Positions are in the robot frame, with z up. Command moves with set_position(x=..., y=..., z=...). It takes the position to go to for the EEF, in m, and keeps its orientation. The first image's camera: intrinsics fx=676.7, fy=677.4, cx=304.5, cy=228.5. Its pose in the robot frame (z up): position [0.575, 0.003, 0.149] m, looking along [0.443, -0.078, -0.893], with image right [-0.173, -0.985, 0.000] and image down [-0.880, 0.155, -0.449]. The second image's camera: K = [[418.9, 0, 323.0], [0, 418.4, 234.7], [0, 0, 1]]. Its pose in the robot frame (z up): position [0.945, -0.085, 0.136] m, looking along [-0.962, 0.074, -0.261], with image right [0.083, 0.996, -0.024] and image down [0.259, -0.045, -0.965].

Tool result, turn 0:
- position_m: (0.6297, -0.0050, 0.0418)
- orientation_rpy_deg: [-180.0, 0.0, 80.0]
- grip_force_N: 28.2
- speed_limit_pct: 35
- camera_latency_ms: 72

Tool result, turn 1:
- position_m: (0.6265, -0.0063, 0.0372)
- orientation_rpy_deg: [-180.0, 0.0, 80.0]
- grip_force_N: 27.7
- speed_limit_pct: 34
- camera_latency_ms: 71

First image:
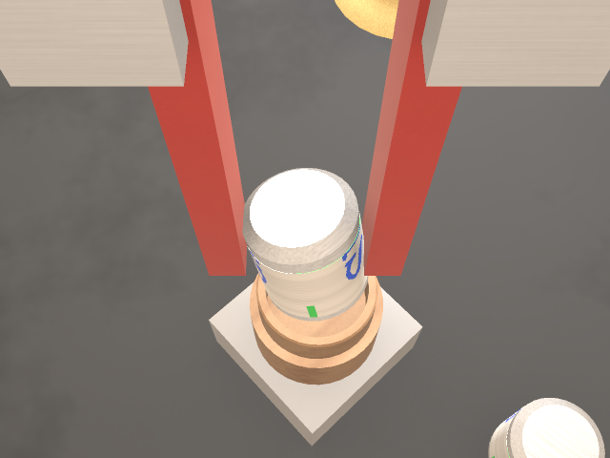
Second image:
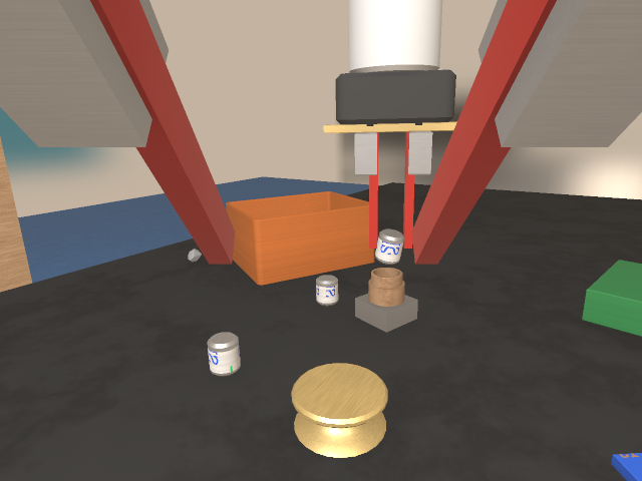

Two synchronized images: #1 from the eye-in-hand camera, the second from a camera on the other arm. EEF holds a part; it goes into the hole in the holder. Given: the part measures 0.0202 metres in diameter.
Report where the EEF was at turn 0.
(0.6297, -0.0050, 0.0418)
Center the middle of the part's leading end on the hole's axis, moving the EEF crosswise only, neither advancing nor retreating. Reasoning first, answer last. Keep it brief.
Now at (0.6265, -0.0063, 0.0372)
Move by (0.0024, -0.0004, 0.0000)
x: 0.6265 + 0.0024 = 0.6289
y: -0.0063 - 0.0004 = -0.0067
z: 0.0372 + 0.0000 = 0.0372
=> set_position(x=0.6289, y=-0.0067, z=0.0372)
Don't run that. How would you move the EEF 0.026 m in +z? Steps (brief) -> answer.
Now at (0.6265, -0.0063, 0.0372)
Move by (0.0000, 0.0000, 0.0260)
x: 0.6265 + 0.0000 = 0.6265
y: -0.0063 + 0.0000 = -0.0063
z: 0.0372 + 0.0260 = 0.0632
=> set_position(x=0.6265, y=-0.0063, z=0.0632)
